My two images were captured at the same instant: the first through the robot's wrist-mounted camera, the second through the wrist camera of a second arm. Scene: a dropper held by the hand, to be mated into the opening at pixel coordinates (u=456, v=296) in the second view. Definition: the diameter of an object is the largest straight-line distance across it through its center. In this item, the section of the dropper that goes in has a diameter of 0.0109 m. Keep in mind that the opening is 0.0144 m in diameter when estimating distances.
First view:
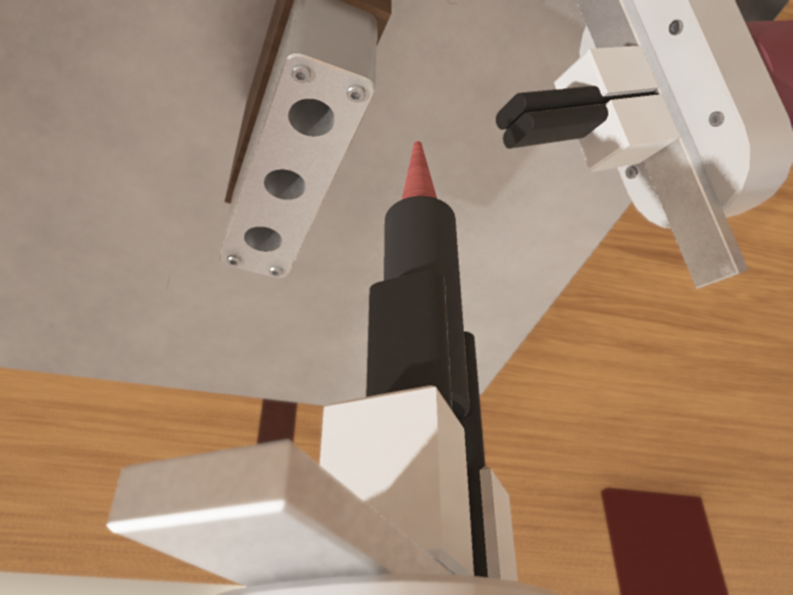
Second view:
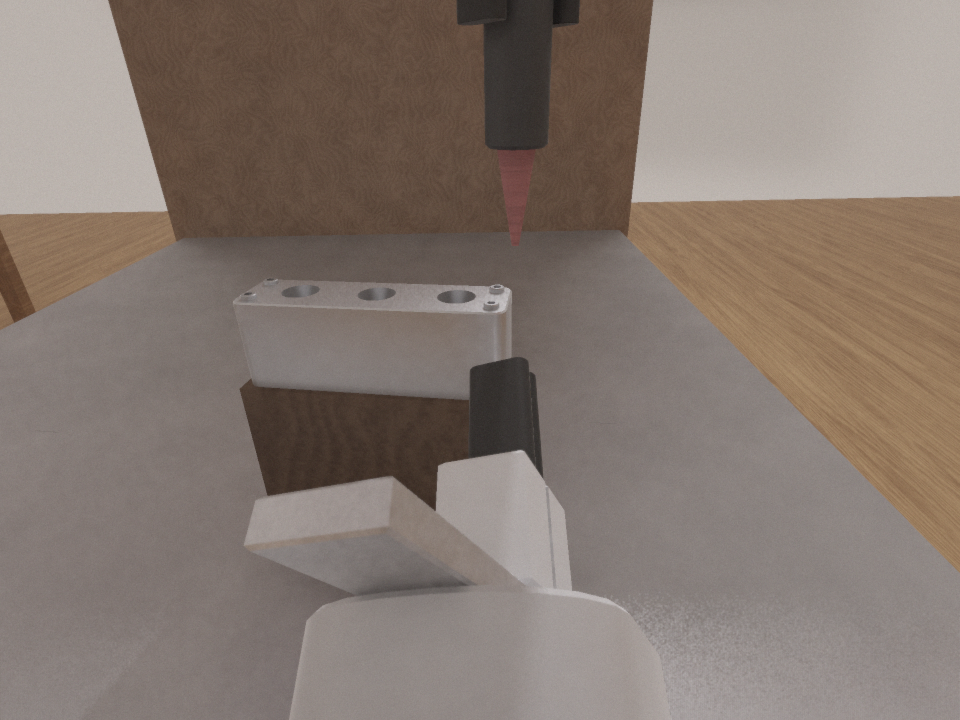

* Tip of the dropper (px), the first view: (417, 144)
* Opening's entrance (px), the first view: (311, 118)
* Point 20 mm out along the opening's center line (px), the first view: (306, 162)
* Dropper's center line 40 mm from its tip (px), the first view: (421, 258)
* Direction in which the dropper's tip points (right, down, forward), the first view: [0.00, -0.81, 0.59]
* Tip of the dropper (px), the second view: (515, 245)
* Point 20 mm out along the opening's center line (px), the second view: (454, 243)
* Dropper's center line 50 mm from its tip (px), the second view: (517, 52)
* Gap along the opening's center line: 26.3 mm
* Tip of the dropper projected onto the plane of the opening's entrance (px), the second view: (514, 325)
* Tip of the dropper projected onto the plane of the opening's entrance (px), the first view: (416, 84)
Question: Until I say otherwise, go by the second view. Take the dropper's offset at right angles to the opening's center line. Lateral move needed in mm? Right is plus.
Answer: -19.7 mm
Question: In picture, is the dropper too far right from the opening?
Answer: Yes
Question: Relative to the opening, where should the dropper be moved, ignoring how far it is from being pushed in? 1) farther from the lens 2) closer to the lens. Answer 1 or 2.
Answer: 1
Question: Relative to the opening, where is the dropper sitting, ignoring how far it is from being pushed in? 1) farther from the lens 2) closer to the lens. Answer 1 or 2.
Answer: 2
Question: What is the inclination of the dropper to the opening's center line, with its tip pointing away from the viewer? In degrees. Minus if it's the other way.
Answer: 0
